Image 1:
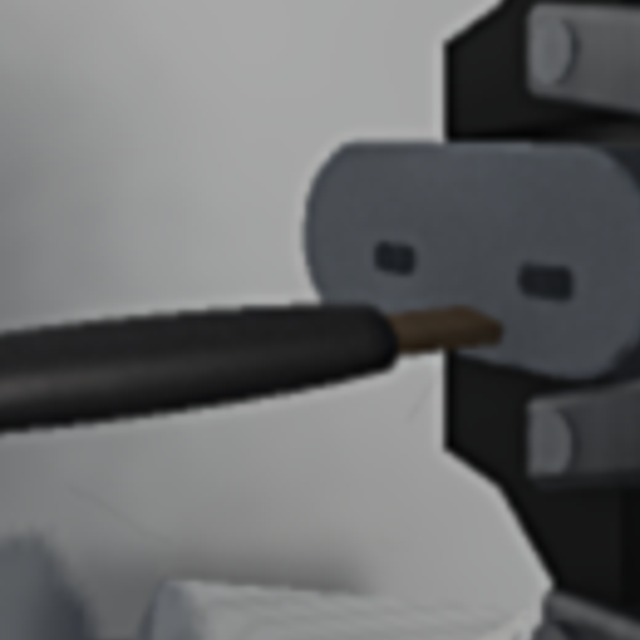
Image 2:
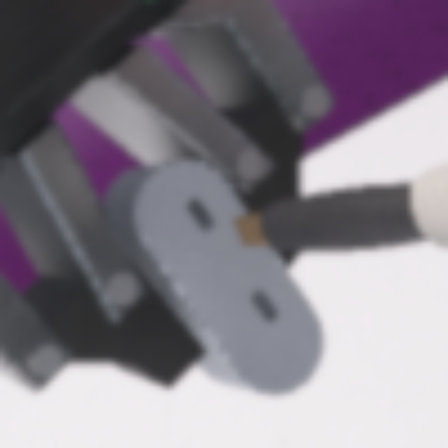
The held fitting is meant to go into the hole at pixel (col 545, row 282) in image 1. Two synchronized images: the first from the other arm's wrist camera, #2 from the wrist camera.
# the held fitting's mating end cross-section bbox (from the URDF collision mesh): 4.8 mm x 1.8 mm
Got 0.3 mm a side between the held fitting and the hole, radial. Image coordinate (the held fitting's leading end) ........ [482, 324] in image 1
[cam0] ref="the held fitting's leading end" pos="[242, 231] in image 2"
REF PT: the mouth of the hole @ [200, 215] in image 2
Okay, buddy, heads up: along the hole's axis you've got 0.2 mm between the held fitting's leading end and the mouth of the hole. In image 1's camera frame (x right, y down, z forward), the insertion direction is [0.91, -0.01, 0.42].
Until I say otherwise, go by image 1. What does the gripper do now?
Swing the held fitting's tail end 4° up in the image, pivoting on its tip. Roll it 12° counterclockwise, as seen from its tail end. Shift the held fitting 3 mm up in the image and 6 mm toward the camera. Then slide it straight in.
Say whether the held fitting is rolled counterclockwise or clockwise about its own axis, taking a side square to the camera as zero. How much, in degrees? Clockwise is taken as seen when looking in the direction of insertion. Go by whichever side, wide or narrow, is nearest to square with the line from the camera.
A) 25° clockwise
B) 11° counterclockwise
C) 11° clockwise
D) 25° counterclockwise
A
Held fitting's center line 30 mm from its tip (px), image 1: [115, 368]
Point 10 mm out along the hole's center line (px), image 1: [430, 284]
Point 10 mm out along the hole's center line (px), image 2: [228, 212]
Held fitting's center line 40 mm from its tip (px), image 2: [399, 214]
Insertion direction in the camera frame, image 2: [-0.37, 0.02, 0.93]
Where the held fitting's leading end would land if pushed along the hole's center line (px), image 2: [241, 231]
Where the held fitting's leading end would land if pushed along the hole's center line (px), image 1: [484, 324]
